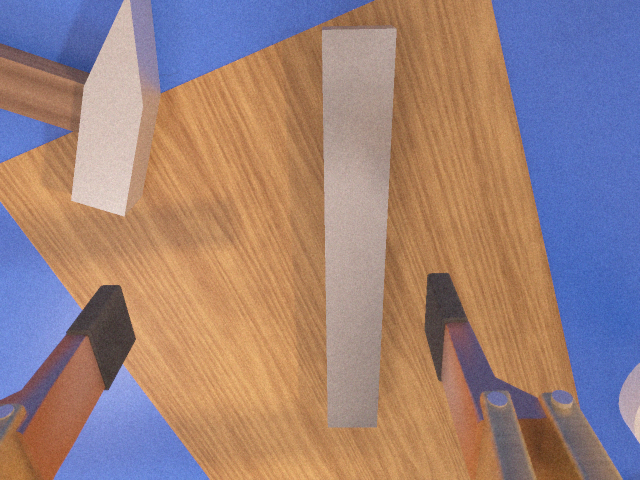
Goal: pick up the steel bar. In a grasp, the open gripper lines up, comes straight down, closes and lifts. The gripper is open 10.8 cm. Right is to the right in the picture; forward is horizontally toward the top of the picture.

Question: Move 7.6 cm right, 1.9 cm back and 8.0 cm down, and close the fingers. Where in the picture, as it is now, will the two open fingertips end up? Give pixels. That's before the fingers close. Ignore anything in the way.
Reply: (333, 253) and (542, 245)

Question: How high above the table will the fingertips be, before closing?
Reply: 0.5 cm

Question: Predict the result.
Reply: A finger hits the steel bar on the way in.

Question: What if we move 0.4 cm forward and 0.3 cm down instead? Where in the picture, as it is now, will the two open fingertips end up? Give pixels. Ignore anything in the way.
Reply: (130, 300) and (425, 289)

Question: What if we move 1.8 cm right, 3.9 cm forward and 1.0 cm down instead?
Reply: (171, 204) and (487, 191)
